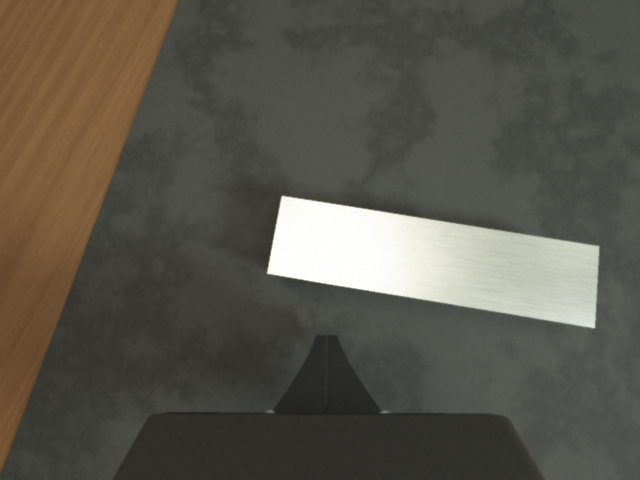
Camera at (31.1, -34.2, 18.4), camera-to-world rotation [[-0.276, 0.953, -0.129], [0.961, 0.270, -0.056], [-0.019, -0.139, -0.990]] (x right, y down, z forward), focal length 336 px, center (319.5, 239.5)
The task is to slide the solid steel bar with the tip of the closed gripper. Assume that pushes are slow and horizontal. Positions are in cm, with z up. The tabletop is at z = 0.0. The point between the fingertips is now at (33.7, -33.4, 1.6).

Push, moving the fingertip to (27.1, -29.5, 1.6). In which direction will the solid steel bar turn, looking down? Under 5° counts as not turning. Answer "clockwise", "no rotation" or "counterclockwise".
clockwise

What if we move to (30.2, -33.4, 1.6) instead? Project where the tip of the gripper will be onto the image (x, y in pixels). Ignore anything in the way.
(346, 273)

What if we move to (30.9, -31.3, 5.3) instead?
(398, 302)
